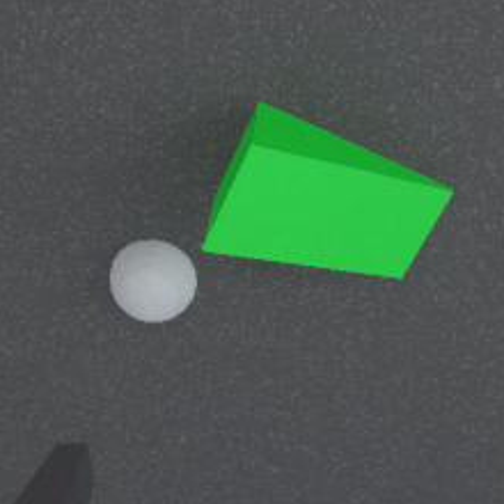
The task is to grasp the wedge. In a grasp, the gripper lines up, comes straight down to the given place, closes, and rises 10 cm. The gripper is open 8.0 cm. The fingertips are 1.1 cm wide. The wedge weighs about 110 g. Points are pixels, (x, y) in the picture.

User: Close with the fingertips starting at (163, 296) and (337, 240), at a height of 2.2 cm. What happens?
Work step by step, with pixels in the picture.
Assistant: Way in: a finger hits the wedge at (334, 235).
Answer: A finger hits the wedge on the way in.
